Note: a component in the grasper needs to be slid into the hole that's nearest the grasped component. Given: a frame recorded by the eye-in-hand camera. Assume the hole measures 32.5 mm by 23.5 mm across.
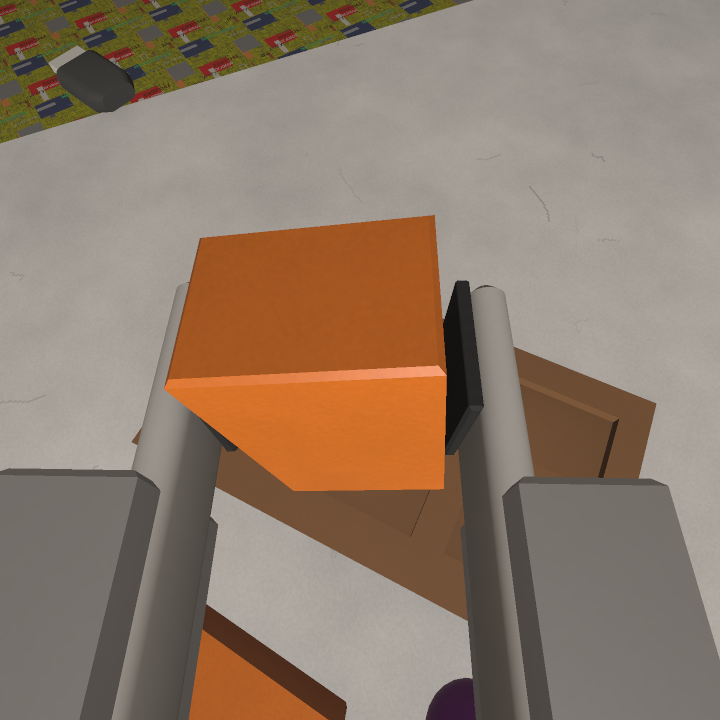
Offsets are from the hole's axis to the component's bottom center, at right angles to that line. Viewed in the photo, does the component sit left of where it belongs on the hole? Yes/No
Yes

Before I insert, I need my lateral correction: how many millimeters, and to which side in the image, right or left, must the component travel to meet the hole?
2 mm, right

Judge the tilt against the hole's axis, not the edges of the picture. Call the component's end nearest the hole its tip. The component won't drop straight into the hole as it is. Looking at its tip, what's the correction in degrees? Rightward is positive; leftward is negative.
-7.4°

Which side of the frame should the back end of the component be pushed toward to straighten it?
Right

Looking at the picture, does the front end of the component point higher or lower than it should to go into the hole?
lower

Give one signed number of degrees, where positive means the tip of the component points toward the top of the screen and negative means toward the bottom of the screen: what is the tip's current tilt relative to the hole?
-3.5

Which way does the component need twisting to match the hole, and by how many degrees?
Clockwise, 25.1°

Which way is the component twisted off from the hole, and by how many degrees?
Counterclockwise, 25.1°

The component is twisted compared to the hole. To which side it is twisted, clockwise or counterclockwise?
Counterclockwise
